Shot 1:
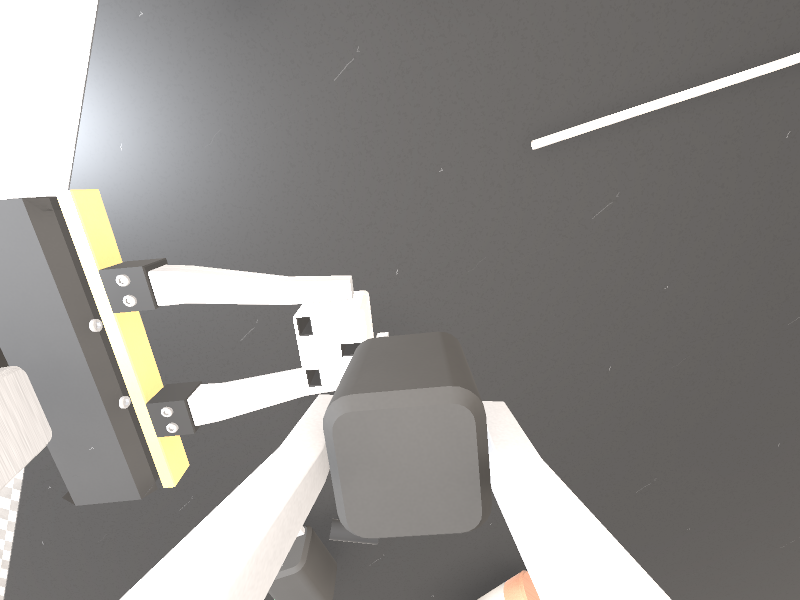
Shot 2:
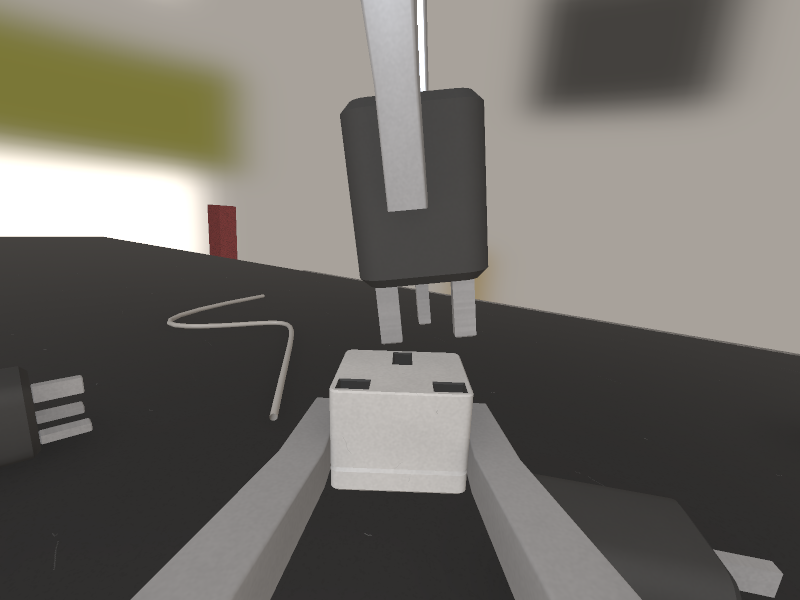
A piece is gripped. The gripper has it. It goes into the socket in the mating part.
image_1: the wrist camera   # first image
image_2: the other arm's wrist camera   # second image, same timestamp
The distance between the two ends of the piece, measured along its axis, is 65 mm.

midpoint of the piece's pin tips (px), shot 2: x=425, y=328
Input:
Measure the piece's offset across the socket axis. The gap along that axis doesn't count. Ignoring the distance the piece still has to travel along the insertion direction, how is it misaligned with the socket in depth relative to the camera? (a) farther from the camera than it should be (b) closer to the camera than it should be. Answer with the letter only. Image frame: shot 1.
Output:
a
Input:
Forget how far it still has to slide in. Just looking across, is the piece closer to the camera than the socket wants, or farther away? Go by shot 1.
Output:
farther away
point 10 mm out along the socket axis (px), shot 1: x=329, y=363
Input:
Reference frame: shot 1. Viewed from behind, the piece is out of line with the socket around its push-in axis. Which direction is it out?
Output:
Counterclockwise
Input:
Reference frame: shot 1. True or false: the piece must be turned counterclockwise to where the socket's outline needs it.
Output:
False
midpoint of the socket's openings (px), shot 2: x=402, y=369
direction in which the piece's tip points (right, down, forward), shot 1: [0.04, -0.22, 0.98]
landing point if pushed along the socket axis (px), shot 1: x=411, y=362
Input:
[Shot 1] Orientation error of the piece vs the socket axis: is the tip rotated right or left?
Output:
right
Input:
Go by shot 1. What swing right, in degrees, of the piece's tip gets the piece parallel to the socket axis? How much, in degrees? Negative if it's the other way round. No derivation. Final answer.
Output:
-4
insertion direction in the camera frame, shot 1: [-0.02, -0.33, 0.94]
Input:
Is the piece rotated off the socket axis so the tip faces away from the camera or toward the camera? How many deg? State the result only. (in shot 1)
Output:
6° away
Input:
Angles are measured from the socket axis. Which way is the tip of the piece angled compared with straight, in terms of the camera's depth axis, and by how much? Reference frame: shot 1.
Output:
Away from the camera, 6°
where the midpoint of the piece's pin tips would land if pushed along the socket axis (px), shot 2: x=425, y=334
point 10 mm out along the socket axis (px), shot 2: x=403, y=331
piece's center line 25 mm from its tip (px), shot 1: x=411, y=393
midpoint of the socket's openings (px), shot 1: x=333, y=351
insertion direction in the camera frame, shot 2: [-0.03, 0.97, 0.24]
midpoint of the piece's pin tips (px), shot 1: x=411, y=365
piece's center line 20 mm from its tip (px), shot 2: x=421, y=267
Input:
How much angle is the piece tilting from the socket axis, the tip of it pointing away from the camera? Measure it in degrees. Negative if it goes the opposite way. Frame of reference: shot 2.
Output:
3
